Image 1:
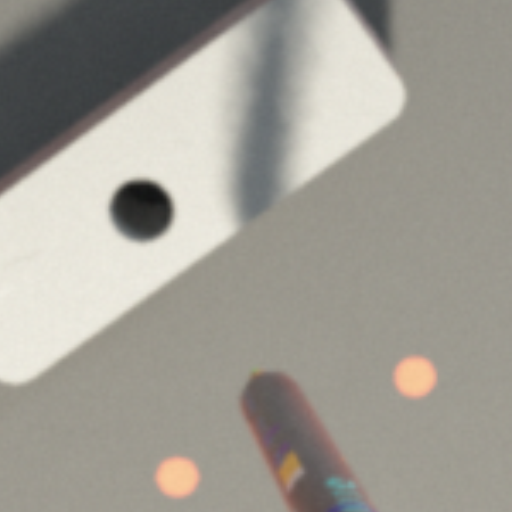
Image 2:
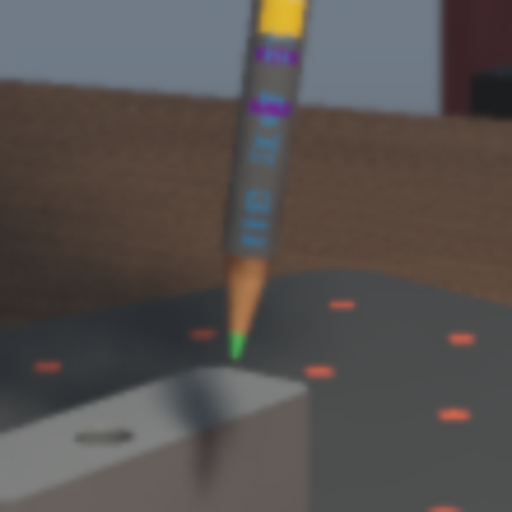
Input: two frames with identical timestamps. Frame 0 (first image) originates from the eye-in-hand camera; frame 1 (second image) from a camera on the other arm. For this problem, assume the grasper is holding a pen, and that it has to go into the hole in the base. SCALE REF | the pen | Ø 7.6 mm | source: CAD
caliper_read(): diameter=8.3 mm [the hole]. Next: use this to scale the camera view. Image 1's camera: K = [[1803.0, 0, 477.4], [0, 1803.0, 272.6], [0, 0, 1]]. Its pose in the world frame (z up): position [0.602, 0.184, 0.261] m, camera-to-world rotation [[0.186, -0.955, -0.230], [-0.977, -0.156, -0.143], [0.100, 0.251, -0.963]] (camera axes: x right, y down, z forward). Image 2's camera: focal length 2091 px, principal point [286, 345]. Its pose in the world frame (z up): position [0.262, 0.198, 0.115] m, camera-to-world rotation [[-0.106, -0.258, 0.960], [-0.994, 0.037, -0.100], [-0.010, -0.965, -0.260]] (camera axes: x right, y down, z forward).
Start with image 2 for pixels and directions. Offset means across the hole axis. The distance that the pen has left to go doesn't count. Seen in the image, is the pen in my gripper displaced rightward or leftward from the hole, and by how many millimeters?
Rightward, 18.4 mm
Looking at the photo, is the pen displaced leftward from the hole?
No
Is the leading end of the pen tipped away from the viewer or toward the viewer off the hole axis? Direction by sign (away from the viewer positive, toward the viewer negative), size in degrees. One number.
-4
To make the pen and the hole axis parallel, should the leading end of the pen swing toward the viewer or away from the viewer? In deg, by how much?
away, 4°
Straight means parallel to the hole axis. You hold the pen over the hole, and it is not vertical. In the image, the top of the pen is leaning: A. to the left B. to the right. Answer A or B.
B
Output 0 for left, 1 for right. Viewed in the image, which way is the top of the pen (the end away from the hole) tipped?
1
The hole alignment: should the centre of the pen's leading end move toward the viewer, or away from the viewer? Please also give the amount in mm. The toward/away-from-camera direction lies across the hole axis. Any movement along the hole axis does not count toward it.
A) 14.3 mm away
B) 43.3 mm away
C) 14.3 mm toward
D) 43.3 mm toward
A
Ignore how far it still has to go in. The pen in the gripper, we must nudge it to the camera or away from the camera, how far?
Away from the camera, 14.3 mm.
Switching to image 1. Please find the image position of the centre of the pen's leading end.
[255, 371]
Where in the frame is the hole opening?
[141, 210]
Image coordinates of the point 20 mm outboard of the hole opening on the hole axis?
[128, 245]
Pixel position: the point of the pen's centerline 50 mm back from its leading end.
[324, 498]
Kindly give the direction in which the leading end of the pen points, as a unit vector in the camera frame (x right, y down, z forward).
[-0.26, -0.21, 0.94]
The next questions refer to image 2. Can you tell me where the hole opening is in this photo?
[103, 435]
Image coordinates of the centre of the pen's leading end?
[234, 358]
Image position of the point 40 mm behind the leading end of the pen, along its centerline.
[274, 59]
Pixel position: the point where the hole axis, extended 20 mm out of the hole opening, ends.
[98, 298]
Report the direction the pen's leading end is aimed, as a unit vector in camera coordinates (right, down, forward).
[-0.13, 0.98, 0.18]
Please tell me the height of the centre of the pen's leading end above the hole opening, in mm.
14.8 mm
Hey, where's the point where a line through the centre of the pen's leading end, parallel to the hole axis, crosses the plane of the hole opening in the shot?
[236, 463]
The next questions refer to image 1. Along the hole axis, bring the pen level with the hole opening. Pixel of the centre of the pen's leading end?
[257, 338]
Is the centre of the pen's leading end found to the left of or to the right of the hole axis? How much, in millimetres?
right, 14.6 mm
